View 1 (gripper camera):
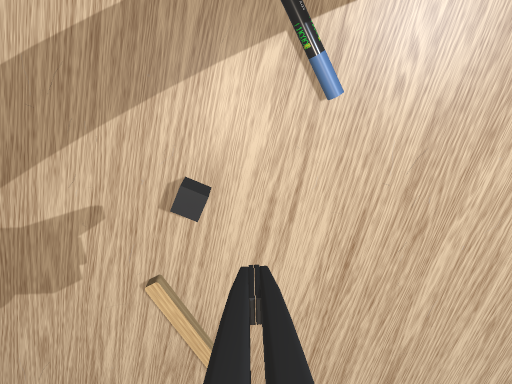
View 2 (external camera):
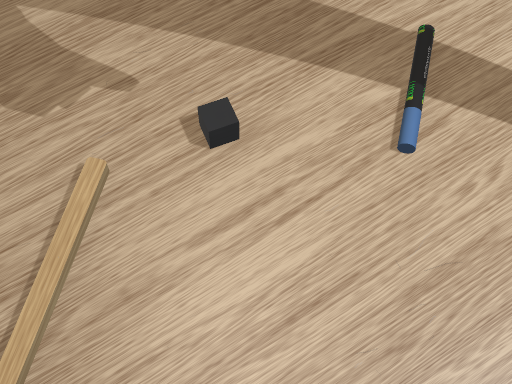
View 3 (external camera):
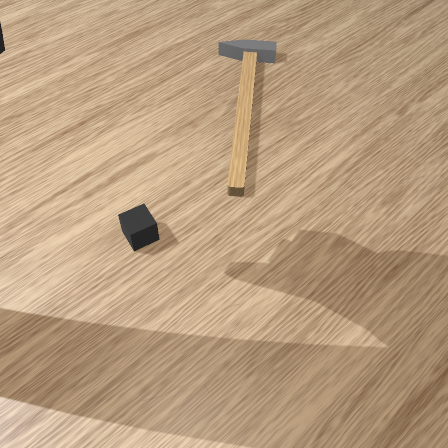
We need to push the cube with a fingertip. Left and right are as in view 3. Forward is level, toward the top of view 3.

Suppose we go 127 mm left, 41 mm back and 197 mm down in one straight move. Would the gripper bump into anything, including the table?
No
